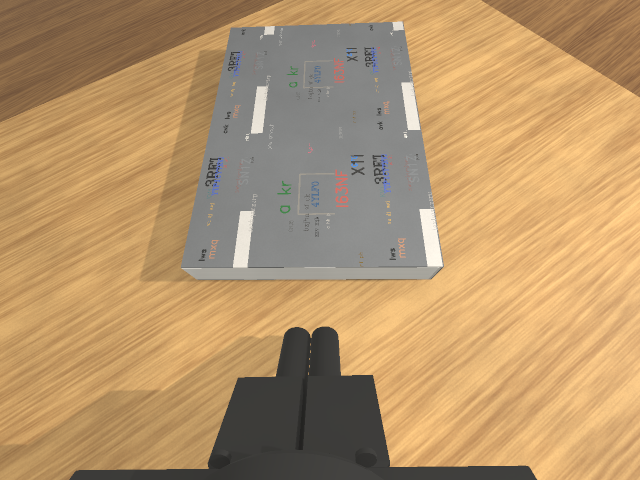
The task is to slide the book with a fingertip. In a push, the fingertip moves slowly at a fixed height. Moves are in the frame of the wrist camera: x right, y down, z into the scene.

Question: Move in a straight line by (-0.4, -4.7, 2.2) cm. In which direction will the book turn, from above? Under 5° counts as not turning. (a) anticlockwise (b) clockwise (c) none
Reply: c
